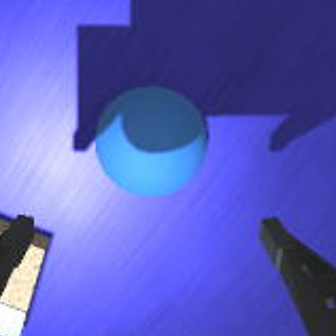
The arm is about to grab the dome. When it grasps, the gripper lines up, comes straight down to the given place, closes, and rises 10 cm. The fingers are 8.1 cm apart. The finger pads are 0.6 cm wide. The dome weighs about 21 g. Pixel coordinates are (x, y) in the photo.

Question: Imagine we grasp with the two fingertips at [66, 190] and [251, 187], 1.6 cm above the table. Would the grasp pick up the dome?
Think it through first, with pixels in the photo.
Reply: Way in: clear.
The fingers overlap it by 0.4 cm from their tips.
They meet a corner or a slope.
That's too steep for friction to hold.
Answer: No
